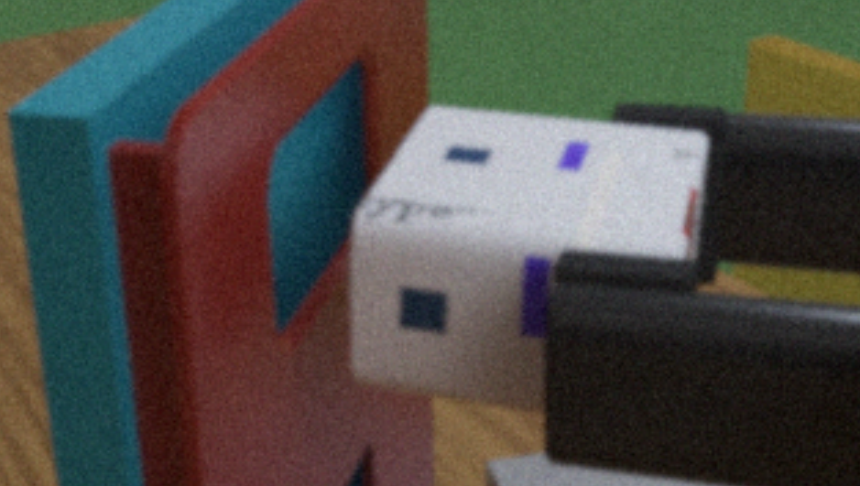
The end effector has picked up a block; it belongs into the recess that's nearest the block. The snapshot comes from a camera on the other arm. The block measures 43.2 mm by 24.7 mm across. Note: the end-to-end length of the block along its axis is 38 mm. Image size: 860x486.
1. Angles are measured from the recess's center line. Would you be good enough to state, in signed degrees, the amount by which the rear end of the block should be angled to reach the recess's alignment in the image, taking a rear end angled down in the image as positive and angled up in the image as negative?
-2°
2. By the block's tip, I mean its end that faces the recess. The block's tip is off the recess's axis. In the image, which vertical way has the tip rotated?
Up
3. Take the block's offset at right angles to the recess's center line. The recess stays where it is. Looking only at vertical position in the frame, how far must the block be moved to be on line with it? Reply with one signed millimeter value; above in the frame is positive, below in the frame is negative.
+5.5 mm
